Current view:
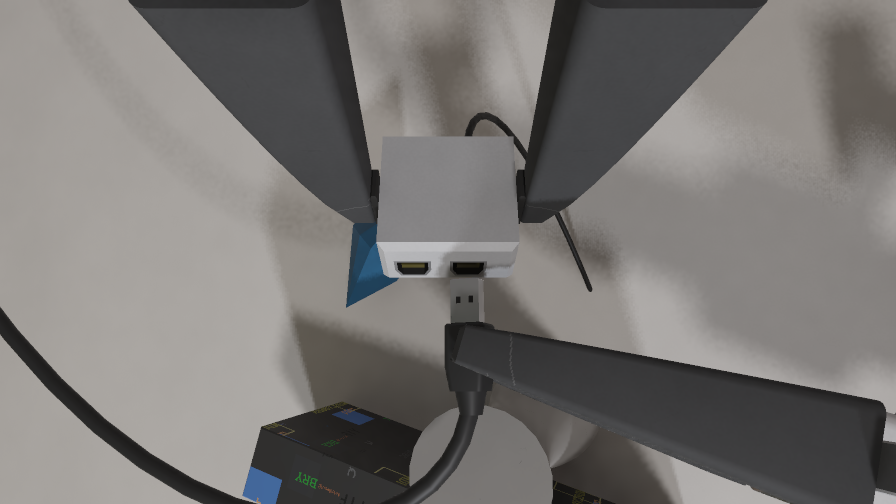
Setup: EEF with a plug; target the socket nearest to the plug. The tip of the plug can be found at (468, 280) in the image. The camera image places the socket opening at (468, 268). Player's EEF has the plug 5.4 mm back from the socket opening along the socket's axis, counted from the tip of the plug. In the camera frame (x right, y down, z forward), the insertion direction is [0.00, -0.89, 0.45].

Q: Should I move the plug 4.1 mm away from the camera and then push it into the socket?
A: Not yet. Swing the plug's tail end 15 degrees toward the camera, pivoting on its tip. Twist it 22 degrees clockwise, as seen from its tail end. Then make that move, and guide it straight in.
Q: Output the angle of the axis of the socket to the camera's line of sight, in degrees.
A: 65 degrees
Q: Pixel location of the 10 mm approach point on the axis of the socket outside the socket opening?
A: (468, 301)
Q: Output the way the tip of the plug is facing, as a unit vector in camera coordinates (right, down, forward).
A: [-0.01, -0.98, 0.20]
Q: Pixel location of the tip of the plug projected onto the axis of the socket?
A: (468, 286)
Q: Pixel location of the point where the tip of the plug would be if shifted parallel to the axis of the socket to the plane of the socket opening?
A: (468, 262)
